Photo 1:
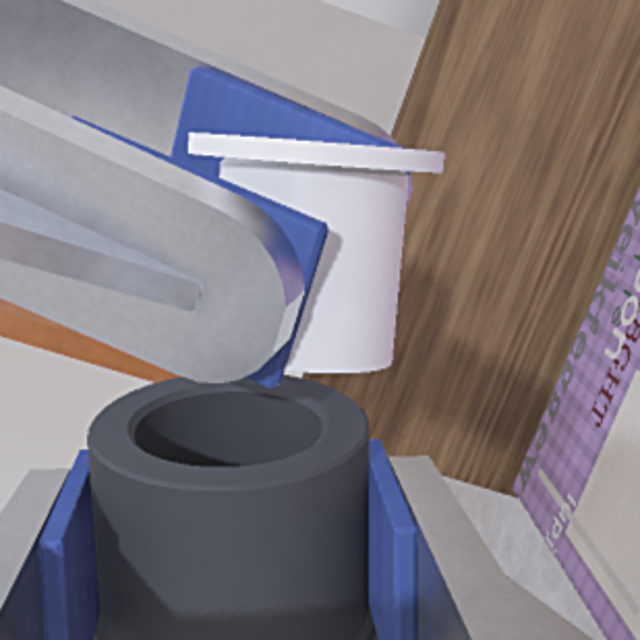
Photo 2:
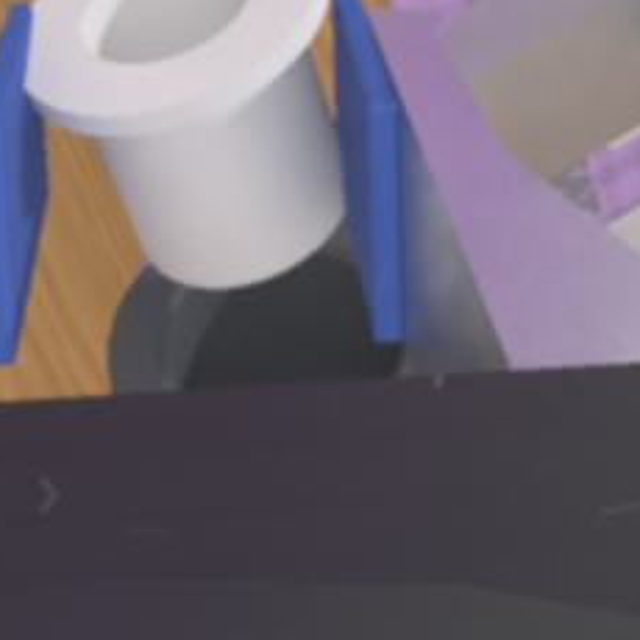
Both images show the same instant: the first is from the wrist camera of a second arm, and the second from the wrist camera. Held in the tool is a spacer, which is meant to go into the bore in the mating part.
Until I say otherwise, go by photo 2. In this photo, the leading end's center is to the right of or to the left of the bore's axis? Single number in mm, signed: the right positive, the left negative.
-1.9

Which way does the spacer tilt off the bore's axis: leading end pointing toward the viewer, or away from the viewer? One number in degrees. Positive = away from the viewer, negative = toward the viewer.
-1

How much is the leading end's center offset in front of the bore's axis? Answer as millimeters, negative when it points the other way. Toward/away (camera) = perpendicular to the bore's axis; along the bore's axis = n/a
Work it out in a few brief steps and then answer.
Photo 2: leading end at [245, 201], bore at [282, 331]
Photo 1: leading end at [299, 353], bore at [228, 422]
Let g be the gap along the axis, d the offset away from photo 2's camera, and s the offset to the right in photo 2
s ≈ -1.9 mm
In photo 2 it looks 10.9 mm out along the axis: 0.67 g + 0.74 d + 0.01 s = 10.9
In photo 1 it looks 6.7 mm out along the axis: 0.91 g - 0.17 d - 0.37 s = 6.7
Solving: g = 8.0 mm, d = 7.5 mm
So: -7.5

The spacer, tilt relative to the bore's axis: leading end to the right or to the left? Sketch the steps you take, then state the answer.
Leading end at [245, 201]
20 mm back along its center line: [172, 20]
If it were straight, that would be at [223, 13]
The difference has a component of 51.5 px to the left
At about 12.53 px/mm, that's 51.5 / 12.53 = 4.1 mm
Its tail end leans asin(4.1 / 20) = 12° that way, so its leading end points to the right
So: Right
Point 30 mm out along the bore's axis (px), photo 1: [218, 142]
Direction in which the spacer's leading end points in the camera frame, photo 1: [-0.08, 0.99, 0.13]
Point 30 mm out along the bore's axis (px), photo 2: [252, 48]
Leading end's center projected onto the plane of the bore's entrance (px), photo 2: [252, 268]
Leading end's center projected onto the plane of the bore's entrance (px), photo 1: [300, 424]
